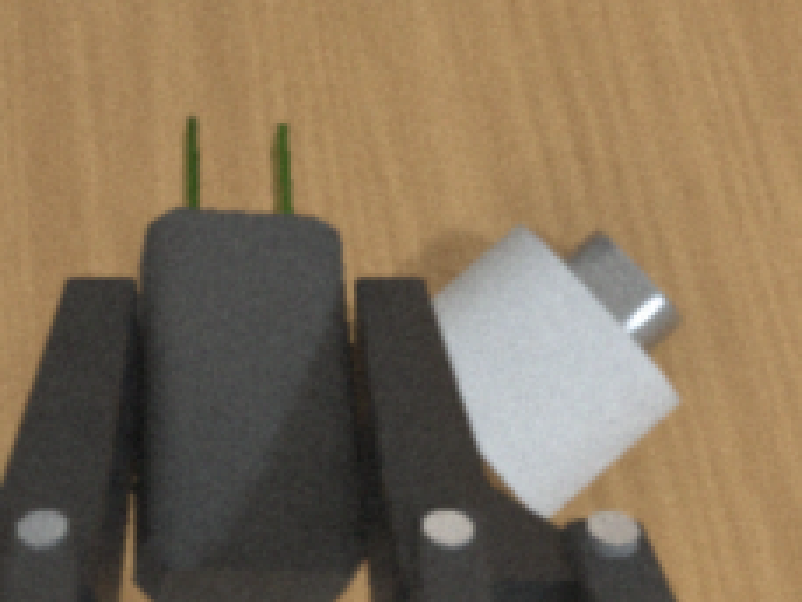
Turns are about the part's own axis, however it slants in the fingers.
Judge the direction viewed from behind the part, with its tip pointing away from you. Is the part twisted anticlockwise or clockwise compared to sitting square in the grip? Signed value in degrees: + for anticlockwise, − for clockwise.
-9
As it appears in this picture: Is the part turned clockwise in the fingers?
yes
